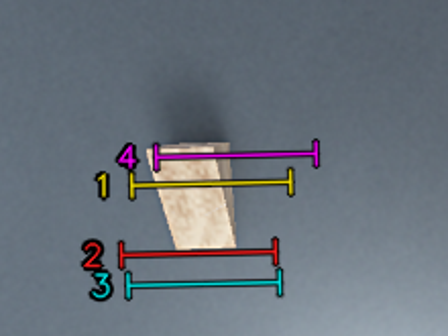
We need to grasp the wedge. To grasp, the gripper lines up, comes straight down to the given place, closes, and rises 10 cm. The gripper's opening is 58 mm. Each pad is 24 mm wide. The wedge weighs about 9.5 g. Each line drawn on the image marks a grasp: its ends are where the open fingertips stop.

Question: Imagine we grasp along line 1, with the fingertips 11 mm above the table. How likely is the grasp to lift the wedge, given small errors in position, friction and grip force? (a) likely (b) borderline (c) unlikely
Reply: a
